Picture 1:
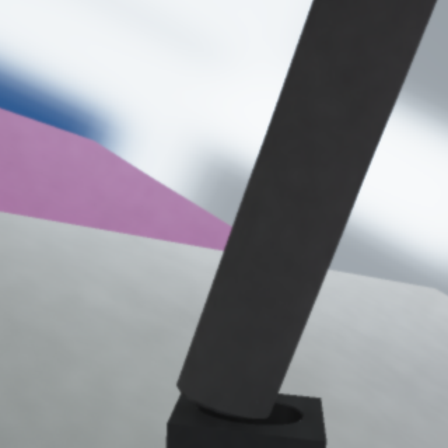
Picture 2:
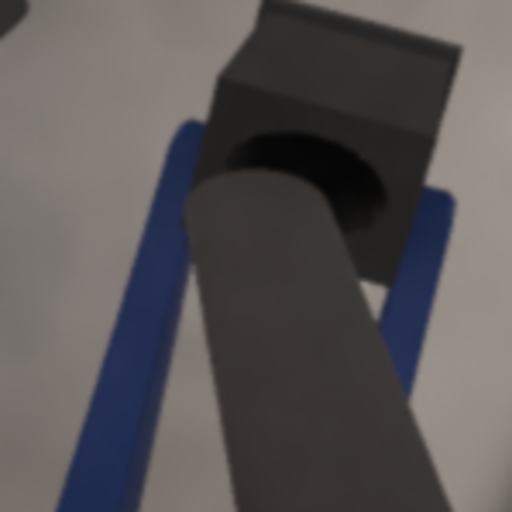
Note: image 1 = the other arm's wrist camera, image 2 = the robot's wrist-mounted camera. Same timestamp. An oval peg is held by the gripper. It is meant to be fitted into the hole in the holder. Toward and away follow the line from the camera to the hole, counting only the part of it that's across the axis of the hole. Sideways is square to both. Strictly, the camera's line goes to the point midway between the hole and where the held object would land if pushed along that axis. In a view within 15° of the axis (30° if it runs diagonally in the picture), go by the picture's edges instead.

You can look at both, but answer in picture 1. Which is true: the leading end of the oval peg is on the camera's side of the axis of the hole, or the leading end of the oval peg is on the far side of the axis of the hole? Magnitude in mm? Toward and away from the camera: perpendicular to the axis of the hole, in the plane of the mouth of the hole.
3.9 mm to the camera's side
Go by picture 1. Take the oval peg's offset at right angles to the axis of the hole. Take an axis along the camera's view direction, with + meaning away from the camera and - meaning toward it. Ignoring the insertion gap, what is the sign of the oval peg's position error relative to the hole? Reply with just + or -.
-
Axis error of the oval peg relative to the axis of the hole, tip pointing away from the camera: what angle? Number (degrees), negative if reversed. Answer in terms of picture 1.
1
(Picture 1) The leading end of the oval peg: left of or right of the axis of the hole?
left
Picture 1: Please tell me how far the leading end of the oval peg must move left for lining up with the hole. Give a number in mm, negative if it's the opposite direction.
-5.5
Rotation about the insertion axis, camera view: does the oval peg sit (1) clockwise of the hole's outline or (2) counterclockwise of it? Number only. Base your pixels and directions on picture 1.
2
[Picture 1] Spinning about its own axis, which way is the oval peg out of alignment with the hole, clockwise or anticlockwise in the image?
It's out anticlockwise.
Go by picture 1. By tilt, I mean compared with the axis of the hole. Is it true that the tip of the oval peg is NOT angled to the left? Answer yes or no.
no
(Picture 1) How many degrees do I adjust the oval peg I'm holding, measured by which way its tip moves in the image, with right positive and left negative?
15°
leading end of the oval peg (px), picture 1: [221, 403]
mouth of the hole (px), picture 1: [249, 409]
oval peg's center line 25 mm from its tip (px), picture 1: [267, 283]
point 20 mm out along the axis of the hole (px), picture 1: [257, 311]
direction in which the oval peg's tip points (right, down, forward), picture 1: [-0.32, 0.91, 0.27]
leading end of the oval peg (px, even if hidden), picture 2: [256, 208]
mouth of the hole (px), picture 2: [306, 184]
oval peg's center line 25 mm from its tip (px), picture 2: [280, 290]
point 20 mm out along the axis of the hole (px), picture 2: [285, 234]
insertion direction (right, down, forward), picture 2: [0.16, -0.29, 0.94]
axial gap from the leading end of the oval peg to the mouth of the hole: 2.4 mm
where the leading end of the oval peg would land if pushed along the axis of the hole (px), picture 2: [259, 202]
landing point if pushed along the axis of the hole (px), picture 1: [220, 414]
